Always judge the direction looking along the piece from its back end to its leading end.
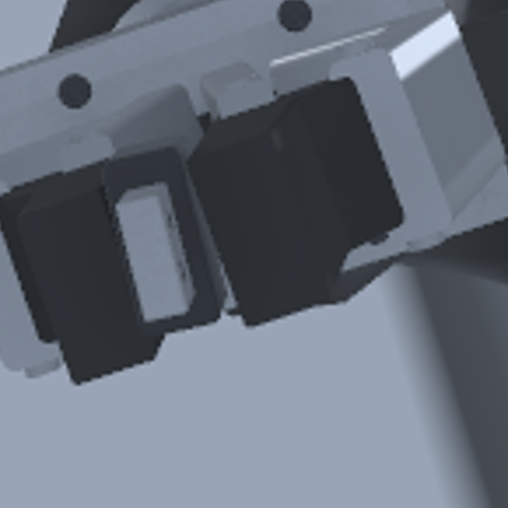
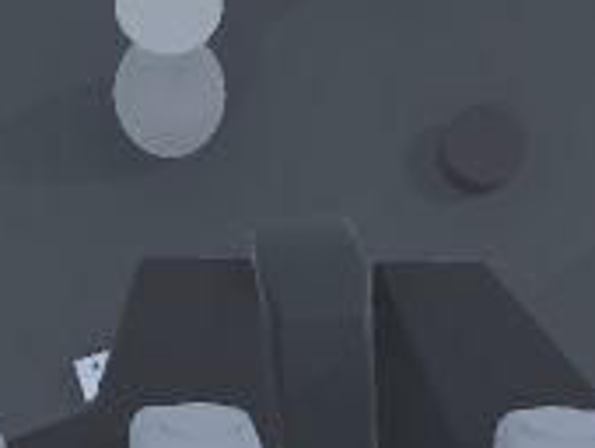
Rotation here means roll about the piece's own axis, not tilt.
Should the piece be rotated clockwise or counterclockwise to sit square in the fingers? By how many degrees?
Clockwise, 6°

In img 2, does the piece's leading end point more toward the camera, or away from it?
Away

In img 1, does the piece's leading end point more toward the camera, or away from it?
Toward
